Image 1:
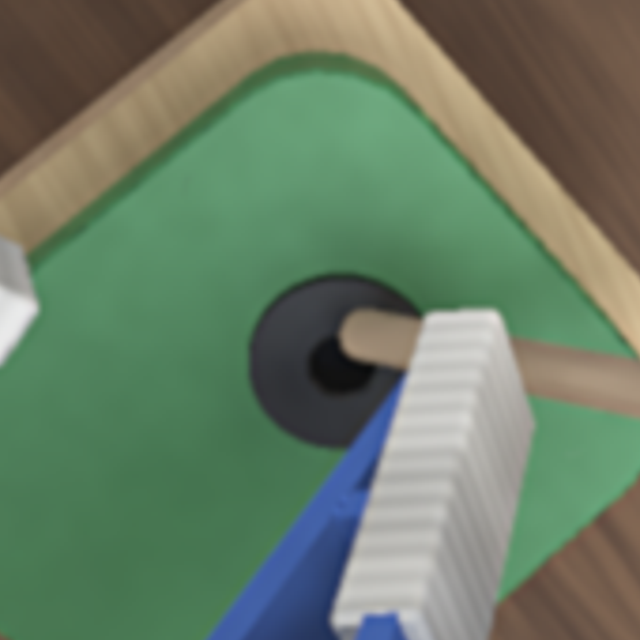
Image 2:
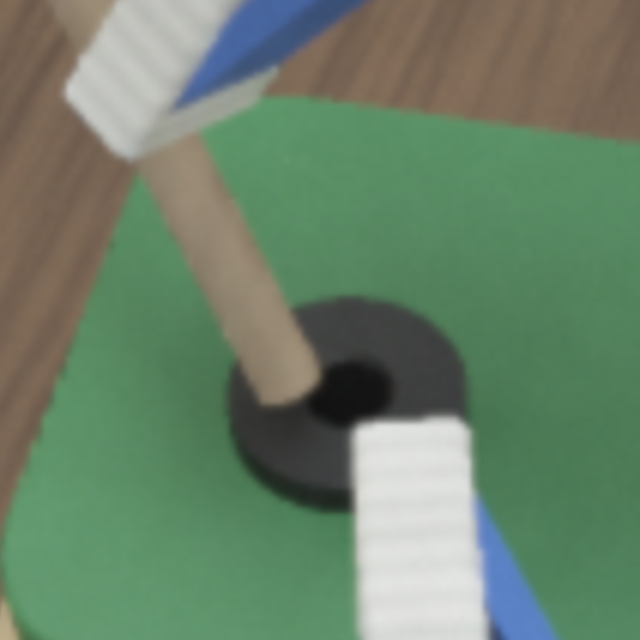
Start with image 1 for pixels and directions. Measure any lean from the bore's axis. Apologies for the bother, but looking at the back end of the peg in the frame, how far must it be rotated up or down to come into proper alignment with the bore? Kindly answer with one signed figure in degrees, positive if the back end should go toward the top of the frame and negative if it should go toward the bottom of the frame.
-2°
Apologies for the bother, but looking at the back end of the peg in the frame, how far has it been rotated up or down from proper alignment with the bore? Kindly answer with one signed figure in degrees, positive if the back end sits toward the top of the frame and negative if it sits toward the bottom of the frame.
+2°
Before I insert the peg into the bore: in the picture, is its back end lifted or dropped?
Lifted
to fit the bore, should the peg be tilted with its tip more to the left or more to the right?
right
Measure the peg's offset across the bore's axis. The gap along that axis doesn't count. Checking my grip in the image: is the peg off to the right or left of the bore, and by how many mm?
Right, 1.8 mm
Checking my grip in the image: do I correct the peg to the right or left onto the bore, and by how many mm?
Left, 1.8 mm
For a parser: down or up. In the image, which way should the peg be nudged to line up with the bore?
down
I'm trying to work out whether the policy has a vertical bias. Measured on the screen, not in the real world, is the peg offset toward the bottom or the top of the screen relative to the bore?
Top
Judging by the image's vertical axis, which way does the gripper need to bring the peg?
Down
